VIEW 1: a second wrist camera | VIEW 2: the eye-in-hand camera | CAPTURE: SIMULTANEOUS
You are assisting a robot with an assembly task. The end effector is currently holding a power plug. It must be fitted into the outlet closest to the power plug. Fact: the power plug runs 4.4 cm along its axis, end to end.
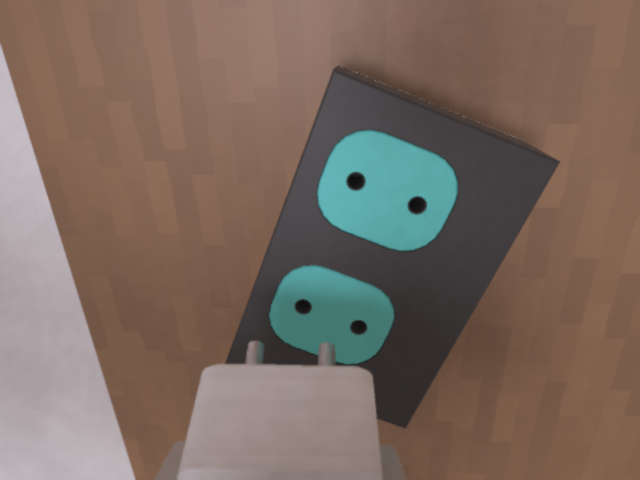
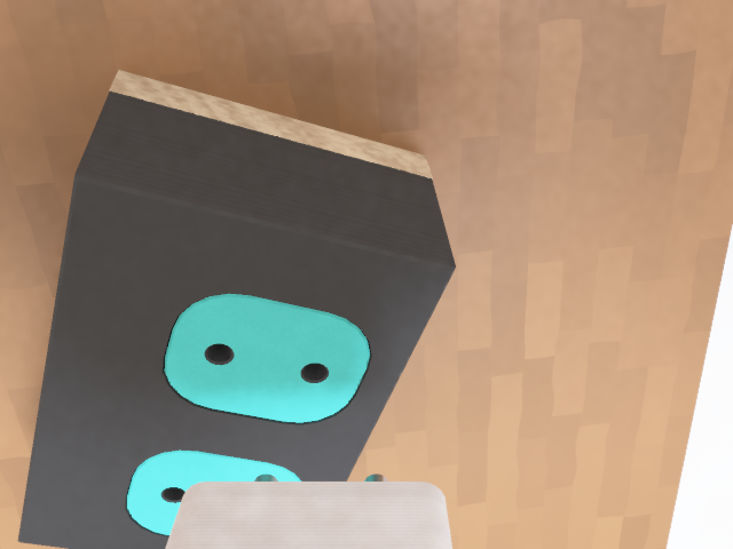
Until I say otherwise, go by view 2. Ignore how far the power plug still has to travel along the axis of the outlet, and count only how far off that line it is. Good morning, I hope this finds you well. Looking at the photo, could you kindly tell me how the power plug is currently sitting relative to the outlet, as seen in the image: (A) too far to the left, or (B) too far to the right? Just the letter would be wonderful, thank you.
B

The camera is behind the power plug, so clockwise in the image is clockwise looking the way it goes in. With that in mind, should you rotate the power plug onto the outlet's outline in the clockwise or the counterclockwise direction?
Rotate it in the clockwise direction.

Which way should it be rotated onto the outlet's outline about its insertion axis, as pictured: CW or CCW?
CW

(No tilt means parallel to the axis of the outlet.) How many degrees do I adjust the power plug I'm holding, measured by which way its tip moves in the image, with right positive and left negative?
-5°

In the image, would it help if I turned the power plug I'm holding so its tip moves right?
No

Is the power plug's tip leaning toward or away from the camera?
It's leaning away from the camera.

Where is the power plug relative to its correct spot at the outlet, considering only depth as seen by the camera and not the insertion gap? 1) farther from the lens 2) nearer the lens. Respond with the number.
1
